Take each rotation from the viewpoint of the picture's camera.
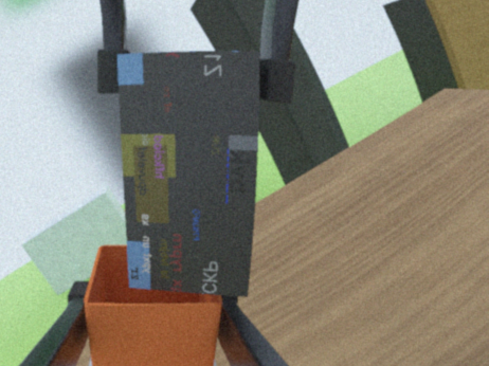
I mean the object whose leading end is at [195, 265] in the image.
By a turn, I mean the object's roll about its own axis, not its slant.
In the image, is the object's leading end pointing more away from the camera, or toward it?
Away
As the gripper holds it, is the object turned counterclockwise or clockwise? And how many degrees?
13° clockwise
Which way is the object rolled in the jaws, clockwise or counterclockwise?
Clockwise
